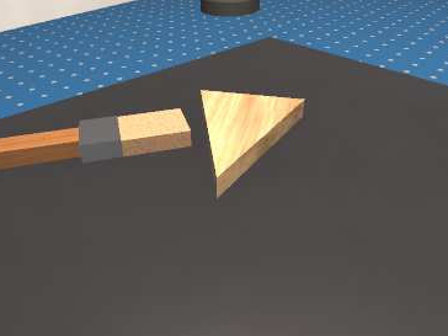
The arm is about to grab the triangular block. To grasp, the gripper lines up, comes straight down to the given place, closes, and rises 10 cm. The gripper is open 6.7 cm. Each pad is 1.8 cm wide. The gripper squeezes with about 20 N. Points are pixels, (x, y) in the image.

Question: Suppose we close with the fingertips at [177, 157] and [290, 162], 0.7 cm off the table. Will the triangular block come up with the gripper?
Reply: Yes.
